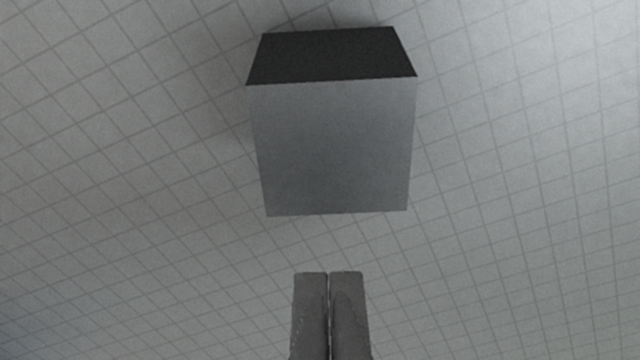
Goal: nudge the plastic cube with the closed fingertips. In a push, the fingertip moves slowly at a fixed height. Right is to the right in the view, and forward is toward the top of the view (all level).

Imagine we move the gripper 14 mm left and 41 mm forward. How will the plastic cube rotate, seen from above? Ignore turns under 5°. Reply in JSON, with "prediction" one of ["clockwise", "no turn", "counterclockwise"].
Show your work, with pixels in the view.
The push goes from (328, 287) to (270, 169).
In the view, it goes mostly up.
The center of mass is at (331, 118). Projected to the push's height, it's at (333, 139).
The push's line passes left of the center of mass.
Pushing up, left of the center of mass, turns it clockwise.
Answer: {"prediction": "clockwise"}
